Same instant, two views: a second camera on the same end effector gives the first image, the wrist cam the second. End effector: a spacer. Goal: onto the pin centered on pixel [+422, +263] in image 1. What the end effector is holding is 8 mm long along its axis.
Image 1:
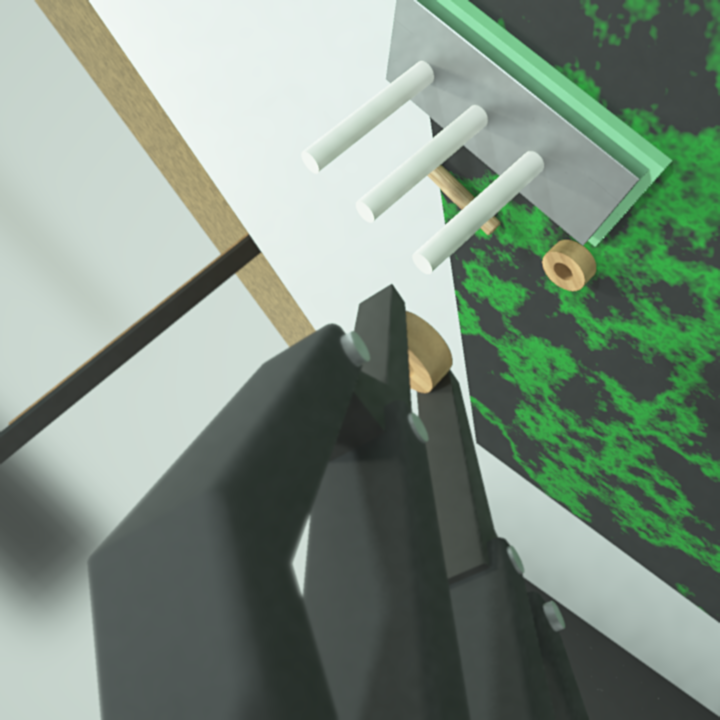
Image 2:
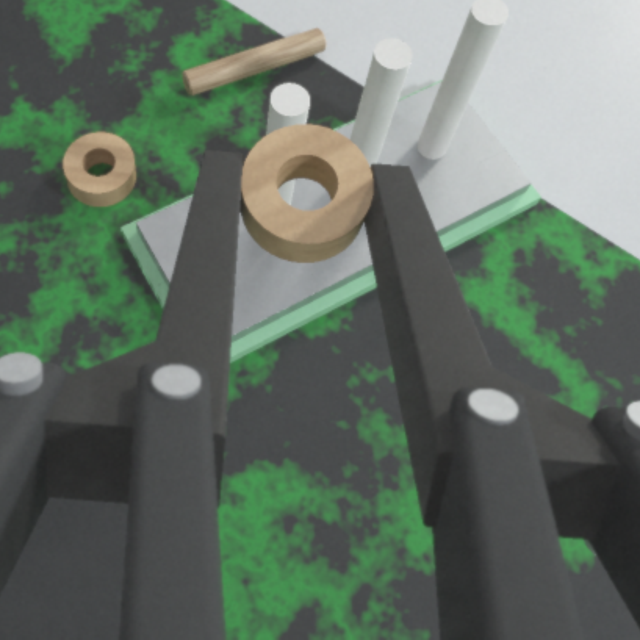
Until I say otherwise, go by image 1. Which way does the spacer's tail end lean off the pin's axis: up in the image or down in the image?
down
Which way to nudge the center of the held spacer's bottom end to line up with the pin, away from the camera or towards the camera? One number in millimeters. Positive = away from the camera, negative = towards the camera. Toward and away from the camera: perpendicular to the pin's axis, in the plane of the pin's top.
41
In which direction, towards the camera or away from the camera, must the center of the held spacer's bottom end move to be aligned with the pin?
away
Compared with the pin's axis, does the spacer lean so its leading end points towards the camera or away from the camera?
away
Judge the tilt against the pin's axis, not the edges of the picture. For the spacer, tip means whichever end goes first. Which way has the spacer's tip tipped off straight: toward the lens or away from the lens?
Away from the lens, by 3.4°.
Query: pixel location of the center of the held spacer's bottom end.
[421, 339]
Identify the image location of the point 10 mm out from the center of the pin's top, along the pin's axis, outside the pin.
[401, 282]
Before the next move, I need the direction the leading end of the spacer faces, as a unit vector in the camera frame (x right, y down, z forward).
[0.66, -0.67, 0.32]
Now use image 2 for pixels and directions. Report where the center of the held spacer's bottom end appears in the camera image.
[302, 205]
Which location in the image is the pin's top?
[290, 99]
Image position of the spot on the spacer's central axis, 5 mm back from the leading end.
[305, 191]
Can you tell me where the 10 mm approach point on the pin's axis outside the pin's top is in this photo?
[294, 71]
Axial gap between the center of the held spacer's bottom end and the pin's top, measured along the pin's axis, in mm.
34 mm
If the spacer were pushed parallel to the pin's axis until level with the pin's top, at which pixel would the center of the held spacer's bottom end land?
[284, 289]
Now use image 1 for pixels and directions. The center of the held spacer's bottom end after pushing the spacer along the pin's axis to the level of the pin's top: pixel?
[510, 254]
